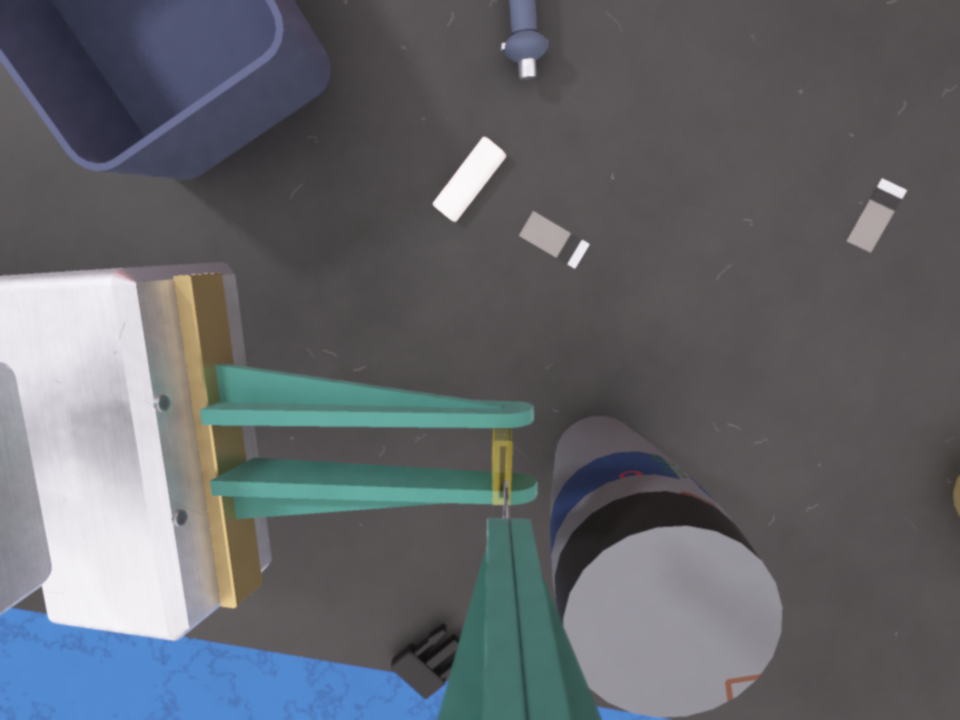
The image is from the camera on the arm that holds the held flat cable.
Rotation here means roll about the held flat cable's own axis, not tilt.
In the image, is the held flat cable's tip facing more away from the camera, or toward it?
away
